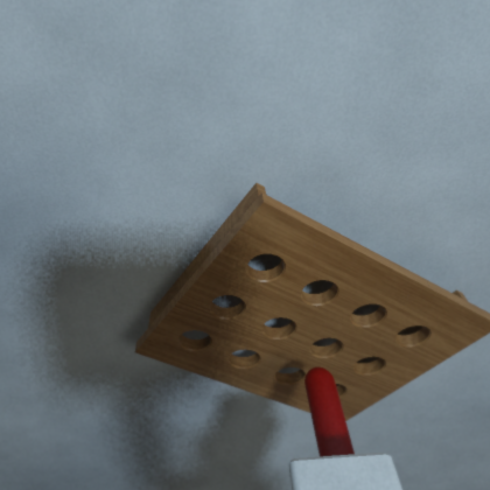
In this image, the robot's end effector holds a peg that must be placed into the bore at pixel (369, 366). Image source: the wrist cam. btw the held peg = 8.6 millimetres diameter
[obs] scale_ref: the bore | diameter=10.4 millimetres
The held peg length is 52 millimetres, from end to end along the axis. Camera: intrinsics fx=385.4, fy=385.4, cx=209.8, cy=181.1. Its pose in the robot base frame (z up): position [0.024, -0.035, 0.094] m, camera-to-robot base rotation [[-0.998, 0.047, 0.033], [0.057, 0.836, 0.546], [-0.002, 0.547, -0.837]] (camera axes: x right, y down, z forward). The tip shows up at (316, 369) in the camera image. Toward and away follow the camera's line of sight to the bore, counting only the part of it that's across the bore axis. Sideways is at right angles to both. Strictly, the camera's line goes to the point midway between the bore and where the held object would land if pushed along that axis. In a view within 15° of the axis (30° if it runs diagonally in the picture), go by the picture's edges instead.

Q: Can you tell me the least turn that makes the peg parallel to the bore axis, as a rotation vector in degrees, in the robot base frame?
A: [1, 0, 0]

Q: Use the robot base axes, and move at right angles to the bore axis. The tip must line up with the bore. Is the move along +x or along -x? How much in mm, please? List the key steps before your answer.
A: Move right ≈ 16.3 mm, along [-0.96, -0.29, 0.00]
Move farther from the camera ≈ 25.2 mm, along [-0.29, 0.96, 0.00]
x: 16.3 × -0.96 + 25.2 × -0.29 = -23.0 mm
=> -x, 23.0 mm

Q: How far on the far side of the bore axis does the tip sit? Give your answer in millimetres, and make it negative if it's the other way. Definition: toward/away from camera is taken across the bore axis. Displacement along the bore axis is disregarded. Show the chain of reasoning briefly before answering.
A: Tip at (316, 369), bore at (369, 366)
Gap along the axis ≈ 12.0 mm
Pushed straight in, it lands at (308, 333)
Its miss has a component of 44.3 px closer to the camera
Scale that way ≈ 1.75 px/mm
Offset = 44.3 / 1.75 = 25.3 mm
=> -25.3

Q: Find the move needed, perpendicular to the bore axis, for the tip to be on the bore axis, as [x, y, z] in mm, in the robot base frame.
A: [-22.9, 19.4, 0.0]
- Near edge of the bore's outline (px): (367, 357)
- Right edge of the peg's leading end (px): (323, 368)
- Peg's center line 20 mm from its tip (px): (334, 445)
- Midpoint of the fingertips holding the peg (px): (337, 483)
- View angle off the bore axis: 61°
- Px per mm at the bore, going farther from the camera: 1.6
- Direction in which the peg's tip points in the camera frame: [0.00, -0.56, 0.83]
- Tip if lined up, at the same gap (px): (382, 401)
